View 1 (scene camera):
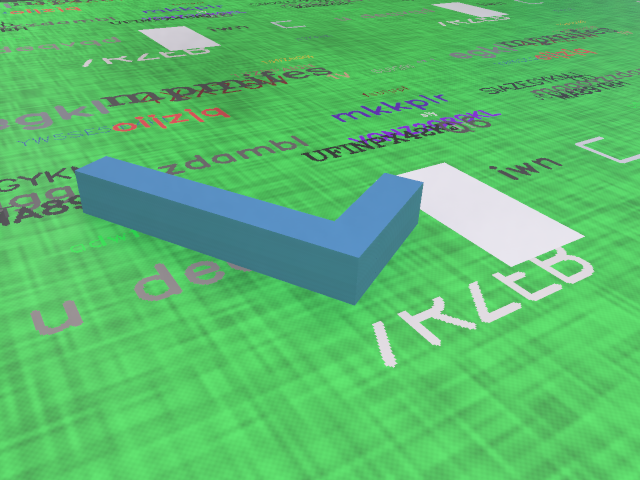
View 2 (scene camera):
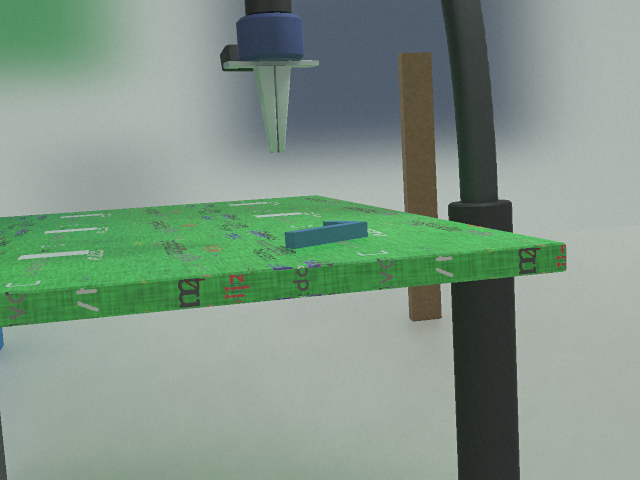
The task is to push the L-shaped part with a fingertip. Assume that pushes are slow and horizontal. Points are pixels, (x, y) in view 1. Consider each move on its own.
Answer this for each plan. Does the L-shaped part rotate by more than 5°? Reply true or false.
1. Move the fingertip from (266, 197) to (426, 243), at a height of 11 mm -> true
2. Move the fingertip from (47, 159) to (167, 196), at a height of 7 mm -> false
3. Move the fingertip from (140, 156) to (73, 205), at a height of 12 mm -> true
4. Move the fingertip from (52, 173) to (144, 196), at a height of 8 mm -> false
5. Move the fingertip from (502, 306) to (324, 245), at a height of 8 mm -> false
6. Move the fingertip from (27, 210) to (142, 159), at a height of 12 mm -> true
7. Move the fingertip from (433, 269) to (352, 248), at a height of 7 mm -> false
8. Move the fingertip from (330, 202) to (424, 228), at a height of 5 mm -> true
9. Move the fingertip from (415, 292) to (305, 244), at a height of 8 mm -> false
